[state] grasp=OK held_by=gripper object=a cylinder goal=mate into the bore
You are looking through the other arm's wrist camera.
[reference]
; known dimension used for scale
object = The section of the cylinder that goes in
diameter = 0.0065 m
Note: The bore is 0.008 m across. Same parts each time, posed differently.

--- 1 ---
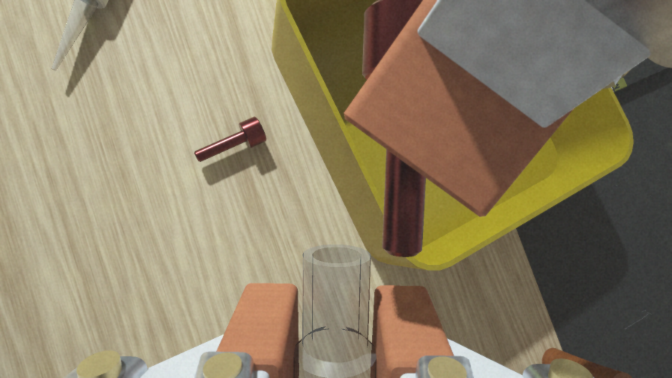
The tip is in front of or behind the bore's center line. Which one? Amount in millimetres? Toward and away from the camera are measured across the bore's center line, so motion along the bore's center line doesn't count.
1.6 mm behind

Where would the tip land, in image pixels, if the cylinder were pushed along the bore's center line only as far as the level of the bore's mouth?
(401, 254)

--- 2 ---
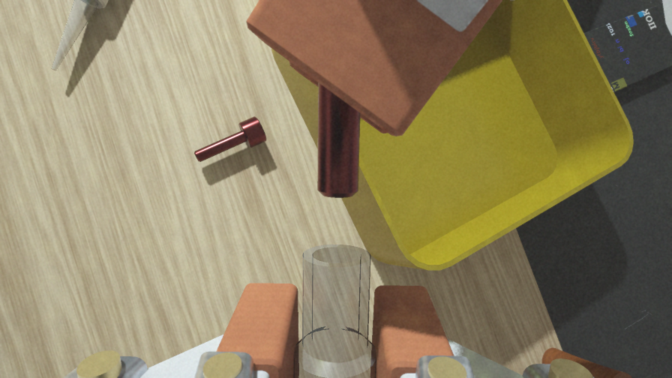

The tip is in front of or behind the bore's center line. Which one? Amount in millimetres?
0.0 mm

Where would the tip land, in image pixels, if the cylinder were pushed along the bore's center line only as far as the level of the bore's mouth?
(336, 254)
